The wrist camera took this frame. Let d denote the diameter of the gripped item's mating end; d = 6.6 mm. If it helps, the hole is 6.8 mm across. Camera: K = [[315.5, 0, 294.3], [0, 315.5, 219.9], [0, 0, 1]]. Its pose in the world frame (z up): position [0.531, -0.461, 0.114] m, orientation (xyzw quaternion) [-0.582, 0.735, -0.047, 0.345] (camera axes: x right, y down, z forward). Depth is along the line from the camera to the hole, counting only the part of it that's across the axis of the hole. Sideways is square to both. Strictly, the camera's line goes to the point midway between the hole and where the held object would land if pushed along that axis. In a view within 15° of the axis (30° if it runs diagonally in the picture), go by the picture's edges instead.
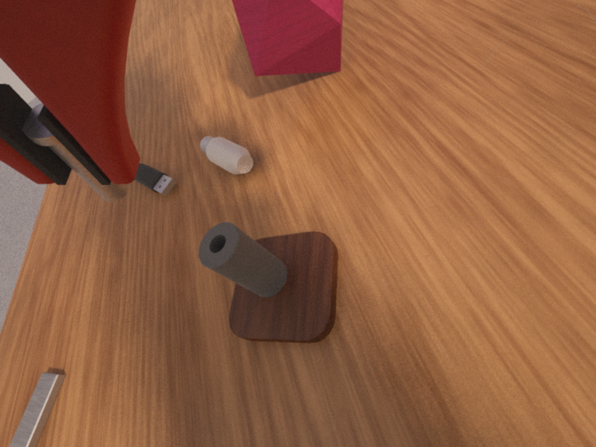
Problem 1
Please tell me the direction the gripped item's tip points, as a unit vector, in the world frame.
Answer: [0.13, 0.44, -0.89]
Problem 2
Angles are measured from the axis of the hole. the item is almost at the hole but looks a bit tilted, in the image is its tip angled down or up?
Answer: its tip is angled down.
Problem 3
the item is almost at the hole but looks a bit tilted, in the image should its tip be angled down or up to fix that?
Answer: its tip should be angled up.
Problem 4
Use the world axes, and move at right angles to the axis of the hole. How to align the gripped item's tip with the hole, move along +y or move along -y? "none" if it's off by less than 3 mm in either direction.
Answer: none
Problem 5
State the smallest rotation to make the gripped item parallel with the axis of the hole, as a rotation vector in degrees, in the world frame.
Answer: [-26, 8, 0]
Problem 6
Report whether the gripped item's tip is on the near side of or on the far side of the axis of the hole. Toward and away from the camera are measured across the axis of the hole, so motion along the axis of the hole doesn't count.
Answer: Near side
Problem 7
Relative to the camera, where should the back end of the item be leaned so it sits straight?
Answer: Away from the camera
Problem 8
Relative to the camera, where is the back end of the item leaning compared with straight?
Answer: Toward the camera
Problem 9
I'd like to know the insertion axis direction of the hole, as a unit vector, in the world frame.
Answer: [0.00, 0.00, -1.00]
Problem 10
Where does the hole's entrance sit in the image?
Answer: x=217, y=243
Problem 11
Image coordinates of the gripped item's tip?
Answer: x=115, y=189
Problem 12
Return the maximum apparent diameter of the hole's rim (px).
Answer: 20 px
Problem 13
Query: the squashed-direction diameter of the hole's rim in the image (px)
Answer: 13 px
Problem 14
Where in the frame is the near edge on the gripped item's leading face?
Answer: x=123, y=197
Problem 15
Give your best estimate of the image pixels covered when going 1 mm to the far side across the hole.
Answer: 2.0
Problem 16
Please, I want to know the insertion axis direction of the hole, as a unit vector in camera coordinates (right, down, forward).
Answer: [0.45, 0.47, 0.76]
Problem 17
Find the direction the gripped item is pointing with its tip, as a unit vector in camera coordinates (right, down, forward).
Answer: [0.00, 0.45, 0.89]
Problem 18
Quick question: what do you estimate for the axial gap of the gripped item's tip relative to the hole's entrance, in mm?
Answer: 38.3 mm
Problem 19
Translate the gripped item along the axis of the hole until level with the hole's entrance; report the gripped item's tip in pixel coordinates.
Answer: x=216, y=252
